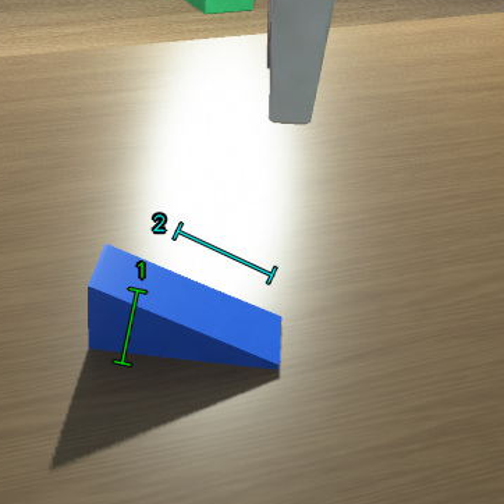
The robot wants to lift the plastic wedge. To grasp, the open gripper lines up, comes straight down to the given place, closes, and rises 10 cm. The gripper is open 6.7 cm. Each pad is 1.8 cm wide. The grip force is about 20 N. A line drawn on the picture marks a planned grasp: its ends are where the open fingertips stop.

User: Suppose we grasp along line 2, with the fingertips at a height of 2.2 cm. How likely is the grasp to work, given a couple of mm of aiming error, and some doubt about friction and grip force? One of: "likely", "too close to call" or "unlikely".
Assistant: unlikely
